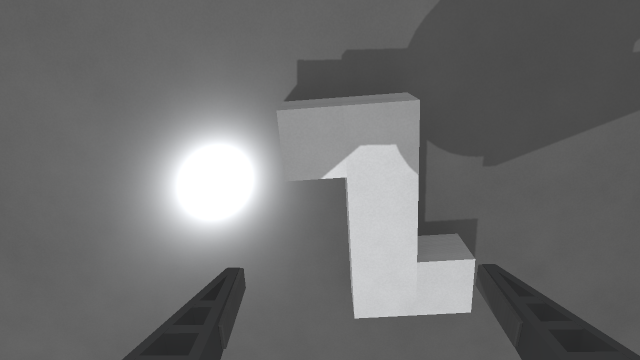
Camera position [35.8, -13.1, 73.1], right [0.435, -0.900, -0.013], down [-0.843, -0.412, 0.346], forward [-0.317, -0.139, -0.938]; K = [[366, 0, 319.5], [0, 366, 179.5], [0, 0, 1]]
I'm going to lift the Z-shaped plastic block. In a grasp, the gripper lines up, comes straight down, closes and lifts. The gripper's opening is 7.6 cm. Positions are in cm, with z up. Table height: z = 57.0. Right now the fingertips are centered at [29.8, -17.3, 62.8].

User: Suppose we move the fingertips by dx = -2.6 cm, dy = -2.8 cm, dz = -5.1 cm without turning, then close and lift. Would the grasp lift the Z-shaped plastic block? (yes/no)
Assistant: no

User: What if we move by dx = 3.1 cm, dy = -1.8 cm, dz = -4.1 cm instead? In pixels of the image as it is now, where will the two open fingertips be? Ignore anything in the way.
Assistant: [333, 178] and [517, 175]

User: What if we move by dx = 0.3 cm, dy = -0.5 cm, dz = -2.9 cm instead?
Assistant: [274, 235] and [464, 232]

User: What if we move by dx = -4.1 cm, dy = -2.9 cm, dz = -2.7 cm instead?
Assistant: [283, 336] and [455, 334]

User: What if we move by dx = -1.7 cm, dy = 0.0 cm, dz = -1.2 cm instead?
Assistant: [234, 293] and [438, 291]

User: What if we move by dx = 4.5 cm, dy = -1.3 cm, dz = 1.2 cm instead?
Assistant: [344, 194] and [633, 189]

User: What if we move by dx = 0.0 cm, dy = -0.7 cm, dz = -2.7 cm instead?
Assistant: [275, 244] and [465, 241]
